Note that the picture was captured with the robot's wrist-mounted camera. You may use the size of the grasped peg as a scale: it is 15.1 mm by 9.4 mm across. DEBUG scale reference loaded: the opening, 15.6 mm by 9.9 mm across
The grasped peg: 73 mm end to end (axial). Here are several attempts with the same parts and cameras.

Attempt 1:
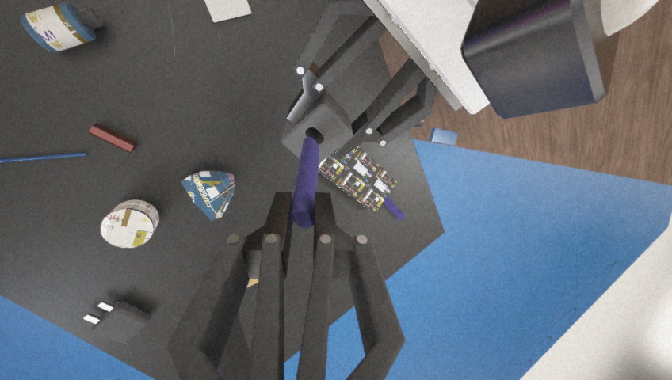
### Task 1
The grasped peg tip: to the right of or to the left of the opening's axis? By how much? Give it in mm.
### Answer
left, 1.8 mm
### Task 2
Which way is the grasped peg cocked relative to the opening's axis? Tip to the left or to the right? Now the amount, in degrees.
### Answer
right, 1°
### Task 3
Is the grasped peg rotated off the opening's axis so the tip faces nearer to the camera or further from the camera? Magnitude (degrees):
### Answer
nearer, 1°

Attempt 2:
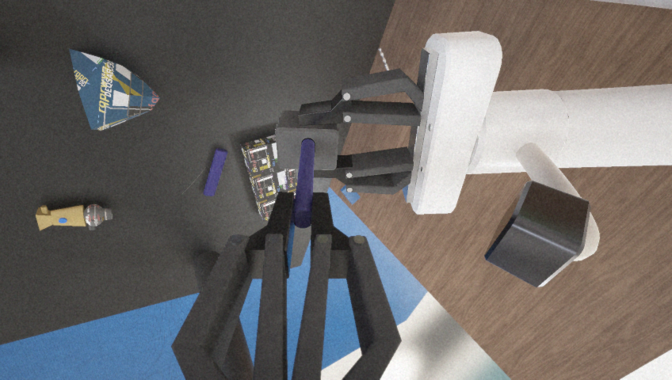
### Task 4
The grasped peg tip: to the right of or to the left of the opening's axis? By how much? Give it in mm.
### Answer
0.0 mm
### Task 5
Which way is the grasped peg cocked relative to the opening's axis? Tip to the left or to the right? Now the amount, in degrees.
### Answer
0°
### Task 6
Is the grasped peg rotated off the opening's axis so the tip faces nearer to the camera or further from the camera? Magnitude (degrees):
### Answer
0°
